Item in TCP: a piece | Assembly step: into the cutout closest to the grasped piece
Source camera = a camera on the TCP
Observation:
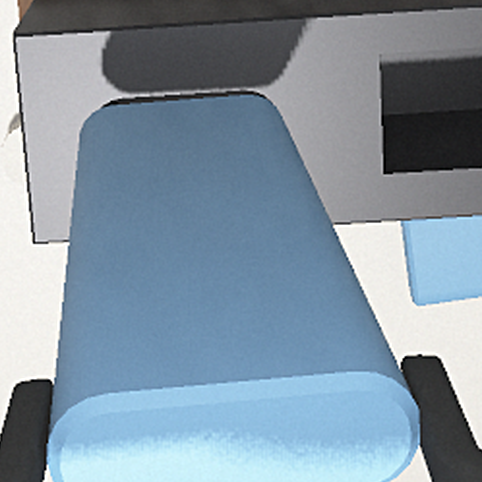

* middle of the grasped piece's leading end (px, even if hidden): (181, 133)
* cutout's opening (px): (185, 127)
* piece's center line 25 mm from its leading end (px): (190, 181)
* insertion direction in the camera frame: [-0.01, -0.21, 0.98]
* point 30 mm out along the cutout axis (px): (184, 180)
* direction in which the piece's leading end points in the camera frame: [-0.06, -0.21, 0.98]
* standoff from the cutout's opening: 21.7 mm
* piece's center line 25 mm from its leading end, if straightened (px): (180, 182)

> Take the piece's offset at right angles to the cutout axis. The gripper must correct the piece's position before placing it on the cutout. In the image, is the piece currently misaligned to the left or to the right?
To the left

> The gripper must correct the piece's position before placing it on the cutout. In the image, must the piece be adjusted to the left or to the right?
To the right

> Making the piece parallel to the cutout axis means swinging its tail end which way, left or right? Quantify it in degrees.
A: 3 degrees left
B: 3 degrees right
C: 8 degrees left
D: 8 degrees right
A

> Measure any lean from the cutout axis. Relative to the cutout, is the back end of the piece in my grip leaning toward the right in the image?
Yes

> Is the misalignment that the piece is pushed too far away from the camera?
No

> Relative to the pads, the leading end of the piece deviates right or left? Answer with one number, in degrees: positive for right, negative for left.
-3

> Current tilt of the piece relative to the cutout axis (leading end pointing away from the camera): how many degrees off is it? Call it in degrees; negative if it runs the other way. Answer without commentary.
0

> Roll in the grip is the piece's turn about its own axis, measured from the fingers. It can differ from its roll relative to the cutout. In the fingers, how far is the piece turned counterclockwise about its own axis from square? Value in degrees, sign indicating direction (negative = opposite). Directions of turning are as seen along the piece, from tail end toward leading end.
0
